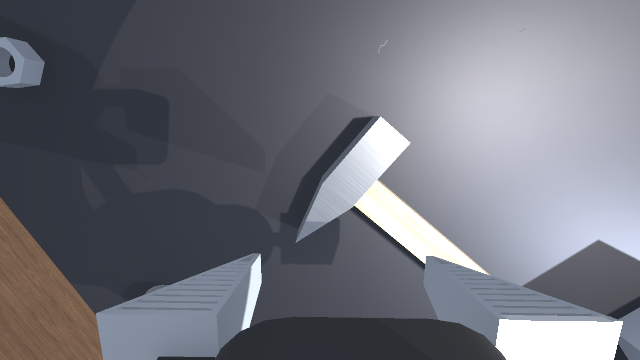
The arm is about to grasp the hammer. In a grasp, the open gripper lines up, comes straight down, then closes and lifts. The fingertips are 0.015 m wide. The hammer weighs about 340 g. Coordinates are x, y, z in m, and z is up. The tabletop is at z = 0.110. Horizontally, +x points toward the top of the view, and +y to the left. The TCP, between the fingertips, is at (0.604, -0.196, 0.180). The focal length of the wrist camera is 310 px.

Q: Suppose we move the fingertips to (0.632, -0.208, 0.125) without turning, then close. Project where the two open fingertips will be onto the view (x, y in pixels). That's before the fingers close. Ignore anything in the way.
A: (295, 184) and (419, 186)

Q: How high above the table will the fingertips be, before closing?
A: 0.015 m

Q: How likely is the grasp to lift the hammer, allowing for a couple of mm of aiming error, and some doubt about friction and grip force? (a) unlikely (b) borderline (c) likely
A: b

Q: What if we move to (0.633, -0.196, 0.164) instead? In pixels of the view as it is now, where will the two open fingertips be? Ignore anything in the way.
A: (264, 199) and (419, 201)

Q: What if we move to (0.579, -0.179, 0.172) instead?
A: (233, 304) and (382, 306)

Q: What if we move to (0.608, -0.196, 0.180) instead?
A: (260, 259) and (425, 261)

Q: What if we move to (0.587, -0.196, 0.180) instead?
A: (262, 300) and (422, 303)

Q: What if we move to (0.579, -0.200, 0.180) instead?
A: (272, 314) and (430, 316)

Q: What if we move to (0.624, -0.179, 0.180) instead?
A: (222, 227) and (390, 230)

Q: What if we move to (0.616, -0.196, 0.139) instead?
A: (273, 216) and (404, 218)

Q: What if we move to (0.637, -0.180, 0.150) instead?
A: (240, 185) and (383, 187)
